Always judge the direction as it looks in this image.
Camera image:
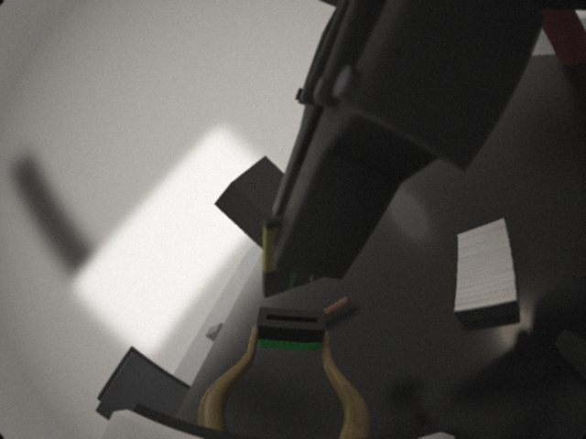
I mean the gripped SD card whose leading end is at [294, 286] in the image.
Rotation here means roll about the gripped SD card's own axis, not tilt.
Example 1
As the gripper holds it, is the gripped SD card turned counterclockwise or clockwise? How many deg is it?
23° counterclockwise

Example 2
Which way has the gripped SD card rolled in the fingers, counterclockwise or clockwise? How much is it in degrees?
23° counterclockwise
